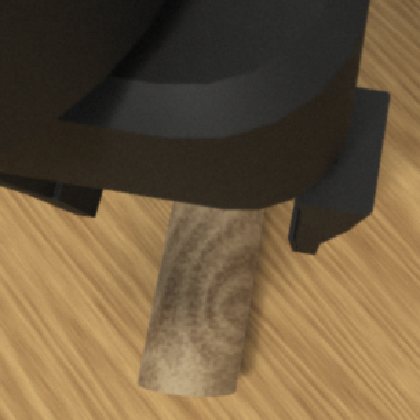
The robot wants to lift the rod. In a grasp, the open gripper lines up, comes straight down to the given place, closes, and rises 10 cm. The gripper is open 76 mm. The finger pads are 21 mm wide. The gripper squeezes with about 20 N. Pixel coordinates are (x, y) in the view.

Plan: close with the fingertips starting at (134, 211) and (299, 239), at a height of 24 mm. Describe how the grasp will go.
It's held firmly, and lifts cleanly.
